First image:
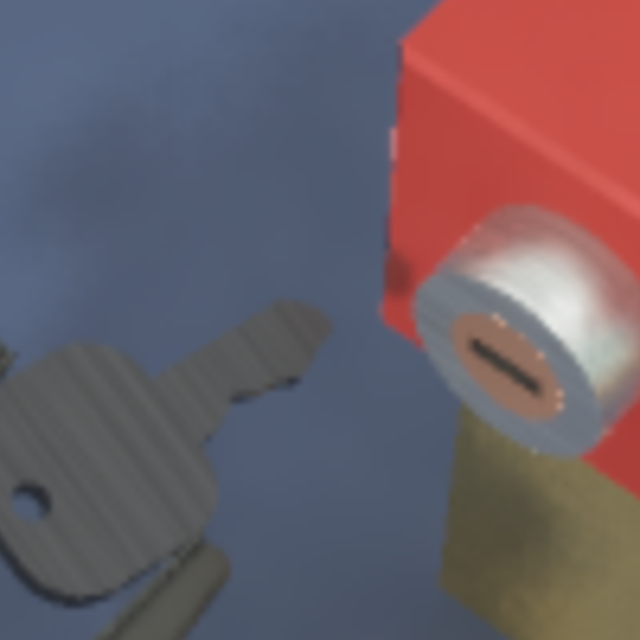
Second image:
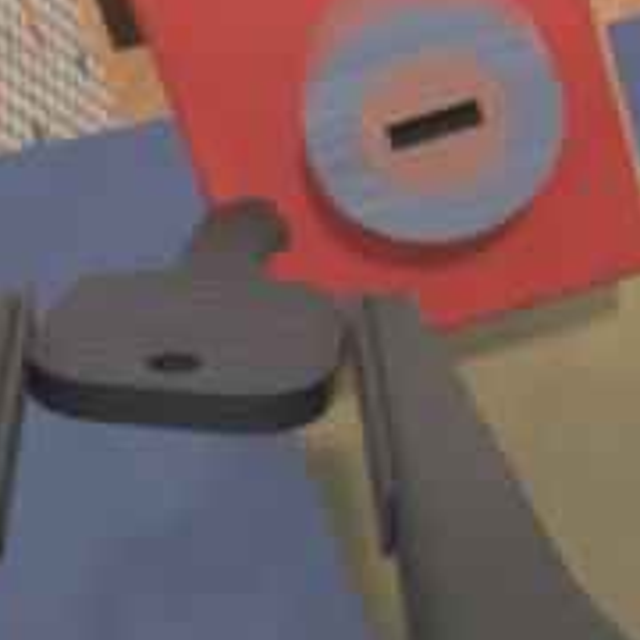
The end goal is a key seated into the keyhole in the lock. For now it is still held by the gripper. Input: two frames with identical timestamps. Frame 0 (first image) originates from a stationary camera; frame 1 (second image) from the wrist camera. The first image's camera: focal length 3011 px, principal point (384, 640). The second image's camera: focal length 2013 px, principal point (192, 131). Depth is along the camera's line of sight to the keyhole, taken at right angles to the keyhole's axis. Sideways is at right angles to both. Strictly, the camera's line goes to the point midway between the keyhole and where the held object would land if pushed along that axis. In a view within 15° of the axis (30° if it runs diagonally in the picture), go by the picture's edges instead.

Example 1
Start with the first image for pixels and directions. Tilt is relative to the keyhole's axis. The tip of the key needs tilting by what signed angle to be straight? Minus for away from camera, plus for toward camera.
+5°

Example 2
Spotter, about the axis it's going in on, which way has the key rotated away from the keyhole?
Clockwise

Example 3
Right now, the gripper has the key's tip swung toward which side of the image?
Right

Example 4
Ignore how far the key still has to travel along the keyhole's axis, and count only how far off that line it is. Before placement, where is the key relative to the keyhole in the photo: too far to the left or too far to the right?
It's too far to the left.

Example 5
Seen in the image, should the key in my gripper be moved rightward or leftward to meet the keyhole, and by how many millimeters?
Rightward, 16.7 mm

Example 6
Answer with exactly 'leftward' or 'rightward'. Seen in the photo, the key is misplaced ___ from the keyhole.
leftward
